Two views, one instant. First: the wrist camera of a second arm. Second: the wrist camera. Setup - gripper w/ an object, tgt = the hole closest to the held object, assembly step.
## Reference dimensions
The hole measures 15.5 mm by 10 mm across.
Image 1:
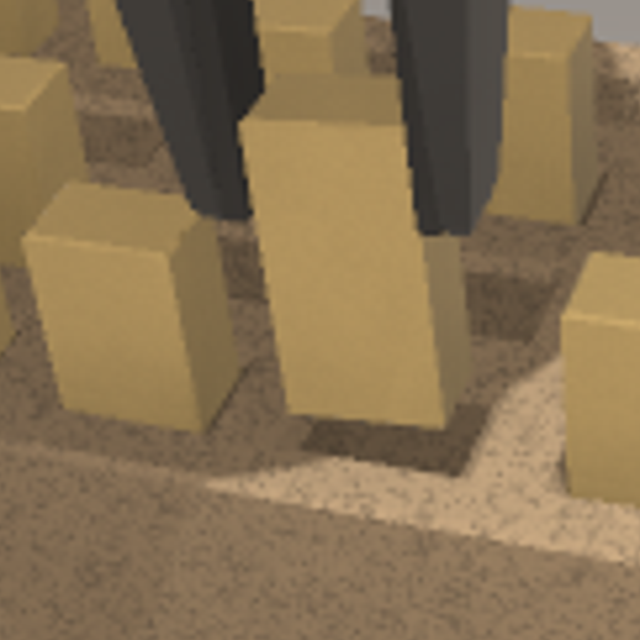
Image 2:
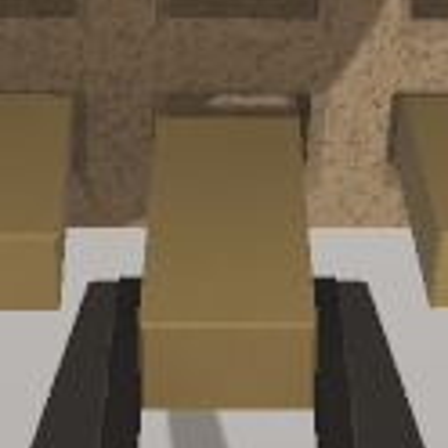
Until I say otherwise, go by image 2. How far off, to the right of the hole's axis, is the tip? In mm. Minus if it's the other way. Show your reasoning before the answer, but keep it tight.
Tip at (227, 152), hole at (237, 142)
Gap along the axis ≈ 2.2 mm
Pushed straight in, it lands at (226, 138)
Its miss has a component of 10.8 px to the left
Scale that way ≈ 9.37 px/mm
Offset = 10.8 / 9.37 = 1.2 mm
Answer: -1.2

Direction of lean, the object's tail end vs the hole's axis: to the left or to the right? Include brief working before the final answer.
Tip at (227, 152)
30 mm back along its center line: (227, 364)
If it were straight, that would be at (244, 384)
The difference has a component of 15.5 px to the left
At about 11.76 px/mm, that's 15.5 / 11.76 = 1.3 mm
Its tail end leans asin(1.3 / 30) = 2° that way, so its tip points to the right
Answer: Left

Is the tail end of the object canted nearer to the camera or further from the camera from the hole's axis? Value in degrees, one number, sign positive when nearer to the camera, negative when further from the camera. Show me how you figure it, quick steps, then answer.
Tip at (227, 152)
30 mm back along its center line: (227, 364)
If it were straight, that would be at (244, 384)
The difference has a component of 20.6 px nearer to the camera
At about 8.78 px/mm, that's 20.6 / 8.78 = 2.3 mm
Its tail end leans asin(2.3 / 30) = 4° that way, so its tip points further from the camera
Answer: 4

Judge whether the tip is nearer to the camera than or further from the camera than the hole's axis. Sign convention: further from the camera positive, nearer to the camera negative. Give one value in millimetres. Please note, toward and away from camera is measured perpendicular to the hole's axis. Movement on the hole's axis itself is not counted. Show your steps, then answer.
Image 2: tip at (227, 152), hole at (237, 142)
Image 1: tip at (382, 394), hole at (395, 417)
Let g be the gap along the axis, d the offset away from image 2's camera, and s the offset to the right in image 2
s ≈ -1.2 mm
In image 2 it looks 1.0 mm out along the axis: 0.63 g + 0.78 d = 1.0
In image 1 it looks 2.3 mm out along the axis: 0.75 g - 0.63 d - 0.2 s = 2.3
Solving: g = 2.3 mm, d = -0.6 mm
Answer: -0.6
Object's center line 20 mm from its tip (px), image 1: (355, 207)
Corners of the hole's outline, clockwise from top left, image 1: (335, 371), (492, 396), (458, 466), (297, 439)
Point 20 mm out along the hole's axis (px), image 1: (374, 243)
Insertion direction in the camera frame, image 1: [0.03, 0.77, 0.63]
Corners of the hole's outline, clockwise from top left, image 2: (166, 103), (312, 104), (307, 179), (163, 179)
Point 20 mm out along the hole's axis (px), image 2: (249, 281)
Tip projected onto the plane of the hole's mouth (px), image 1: (384, 412)
